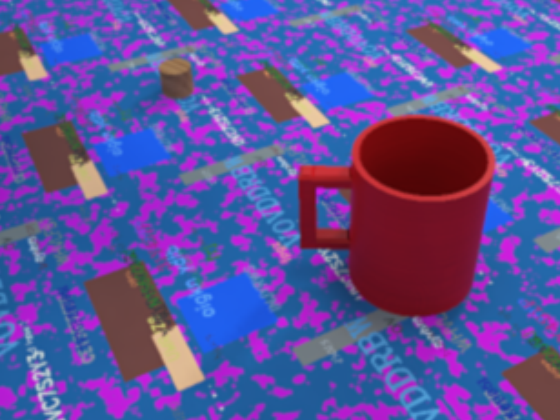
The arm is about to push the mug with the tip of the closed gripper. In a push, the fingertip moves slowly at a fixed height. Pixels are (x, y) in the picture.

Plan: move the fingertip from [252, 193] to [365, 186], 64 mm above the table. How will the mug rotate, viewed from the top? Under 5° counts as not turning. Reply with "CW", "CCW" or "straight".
straight
